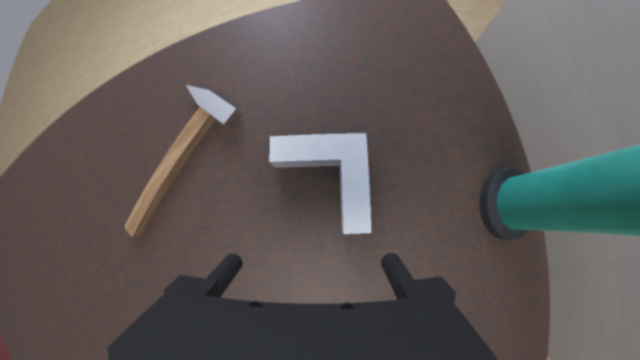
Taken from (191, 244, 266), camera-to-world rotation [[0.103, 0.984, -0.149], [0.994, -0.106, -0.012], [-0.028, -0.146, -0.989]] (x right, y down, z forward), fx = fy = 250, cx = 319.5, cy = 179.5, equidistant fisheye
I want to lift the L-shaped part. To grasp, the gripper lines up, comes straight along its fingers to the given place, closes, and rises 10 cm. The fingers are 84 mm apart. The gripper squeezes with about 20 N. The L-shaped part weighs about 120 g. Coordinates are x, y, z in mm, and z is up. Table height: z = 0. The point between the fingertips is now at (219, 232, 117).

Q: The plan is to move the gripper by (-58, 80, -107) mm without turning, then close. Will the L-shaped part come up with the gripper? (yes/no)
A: no
